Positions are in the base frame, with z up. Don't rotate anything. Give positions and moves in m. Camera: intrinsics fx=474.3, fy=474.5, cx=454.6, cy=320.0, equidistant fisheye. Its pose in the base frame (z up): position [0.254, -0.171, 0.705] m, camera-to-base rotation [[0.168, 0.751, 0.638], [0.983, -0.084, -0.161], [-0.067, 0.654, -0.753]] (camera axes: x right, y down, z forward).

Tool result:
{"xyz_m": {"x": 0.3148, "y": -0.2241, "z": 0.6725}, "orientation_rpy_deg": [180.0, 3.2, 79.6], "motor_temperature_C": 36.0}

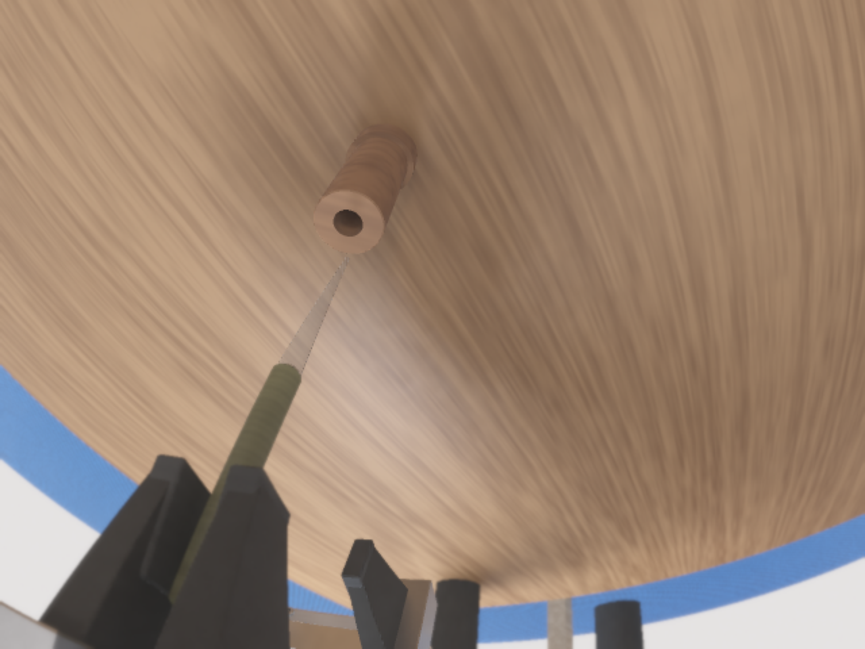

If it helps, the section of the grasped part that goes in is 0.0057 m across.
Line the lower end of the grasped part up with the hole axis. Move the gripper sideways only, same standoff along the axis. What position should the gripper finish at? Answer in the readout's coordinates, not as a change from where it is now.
{"x": 0.3086, "y": -0.2243, "z": 0.6725}

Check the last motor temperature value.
36.0 C
